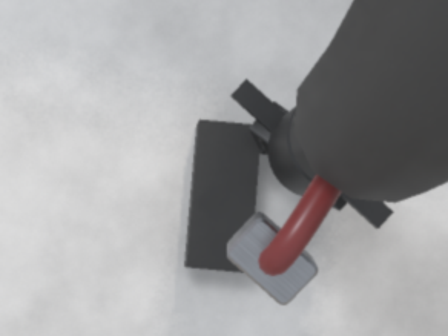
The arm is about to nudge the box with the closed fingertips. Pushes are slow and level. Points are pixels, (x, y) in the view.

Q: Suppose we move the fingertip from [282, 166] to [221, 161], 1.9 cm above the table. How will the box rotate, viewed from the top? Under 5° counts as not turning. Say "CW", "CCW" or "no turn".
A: CCW
